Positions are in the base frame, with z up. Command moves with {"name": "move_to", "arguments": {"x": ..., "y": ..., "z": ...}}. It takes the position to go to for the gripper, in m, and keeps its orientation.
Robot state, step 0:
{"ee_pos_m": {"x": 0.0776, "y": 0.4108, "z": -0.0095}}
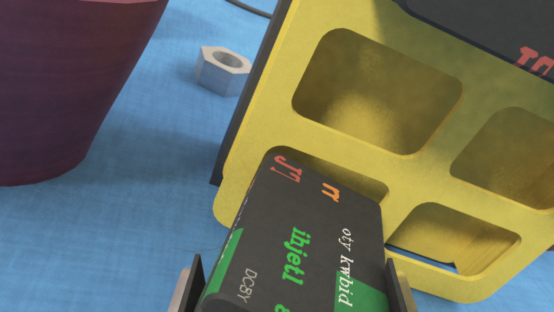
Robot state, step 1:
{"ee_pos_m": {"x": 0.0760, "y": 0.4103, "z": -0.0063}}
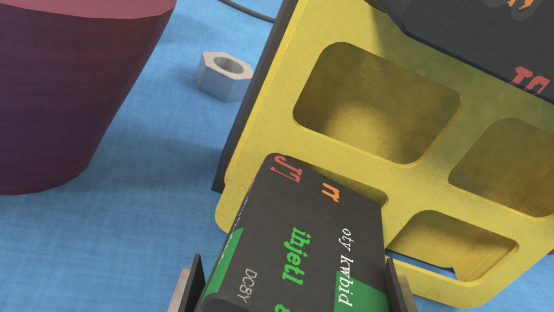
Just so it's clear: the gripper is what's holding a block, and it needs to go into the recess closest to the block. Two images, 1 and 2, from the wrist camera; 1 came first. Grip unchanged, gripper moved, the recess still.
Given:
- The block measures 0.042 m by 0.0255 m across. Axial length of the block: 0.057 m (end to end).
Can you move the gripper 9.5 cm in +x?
{"name": "move_to", "arguments": {"x": 0.1710, "y": 0.4103, "z": -0.0063}}

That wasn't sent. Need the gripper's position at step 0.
{"x": 0.0776, "y": 0.4108, "z": -0.0095}
